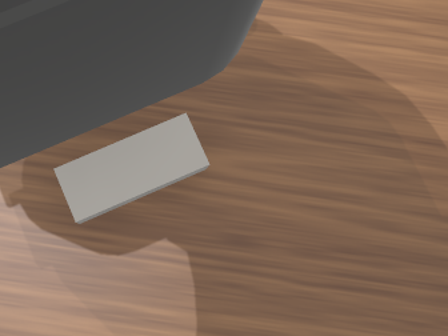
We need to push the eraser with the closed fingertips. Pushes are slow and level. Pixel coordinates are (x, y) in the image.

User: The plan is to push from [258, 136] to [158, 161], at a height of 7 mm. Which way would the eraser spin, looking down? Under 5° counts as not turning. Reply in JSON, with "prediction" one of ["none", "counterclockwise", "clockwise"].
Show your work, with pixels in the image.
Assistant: In the image, it goes mostly left.
The center of mass is at [132, 169].
The push's line passes through the center of mass.
Pushing left, through the center of mass, slides it with almost no turn.
Answer: {"prediction": "none"}
